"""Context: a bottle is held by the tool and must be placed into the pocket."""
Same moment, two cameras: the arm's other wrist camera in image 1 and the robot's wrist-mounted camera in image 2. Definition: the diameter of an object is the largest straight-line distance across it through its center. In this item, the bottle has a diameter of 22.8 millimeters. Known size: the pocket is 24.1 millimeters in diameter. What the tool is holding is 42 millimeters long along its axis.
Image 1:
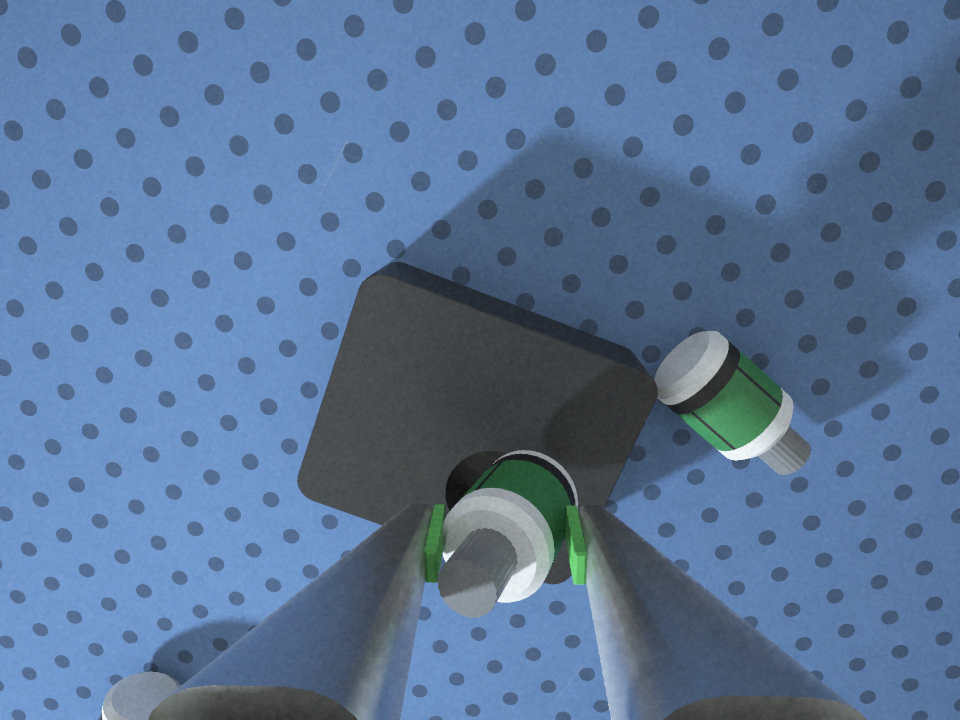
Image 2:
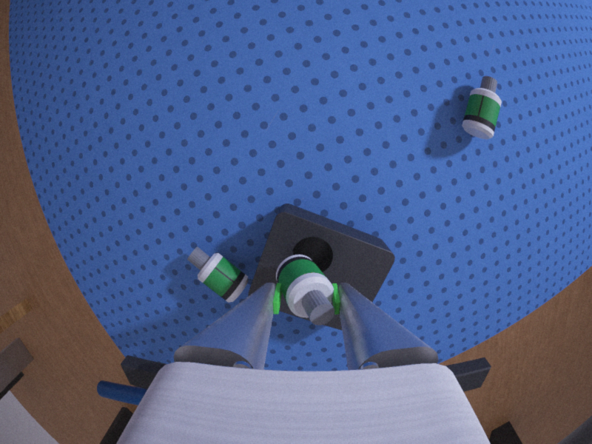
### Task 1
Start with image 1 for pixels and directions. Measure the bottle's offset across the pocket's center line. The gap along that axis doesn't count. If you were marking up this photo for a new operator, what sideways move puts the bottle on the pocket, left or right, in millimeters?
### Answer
Left, 9.8 mm
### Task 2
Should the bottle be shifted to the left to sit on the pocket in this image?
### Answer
Yes
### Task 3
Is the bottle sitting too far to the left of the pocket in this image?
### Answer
No
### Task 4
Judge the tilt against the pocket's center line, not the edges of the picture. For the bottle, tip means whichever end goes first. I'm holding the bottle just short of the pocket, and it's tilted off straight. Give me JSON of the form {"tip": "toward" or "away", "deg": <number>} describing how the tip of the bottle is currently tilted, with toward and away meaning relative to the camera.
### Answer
{"tip": "away", "deg": 3}
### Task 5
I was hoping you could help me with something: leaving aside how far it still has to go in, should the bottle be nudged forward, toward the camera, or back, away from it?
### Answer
back
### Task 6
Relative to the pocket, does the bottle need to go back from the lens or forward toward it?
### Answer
Back from the lens, 5.3 mm.
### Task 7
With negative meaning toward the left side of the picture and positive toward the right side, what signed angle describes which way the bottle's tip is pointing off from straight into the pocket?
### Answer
+18°
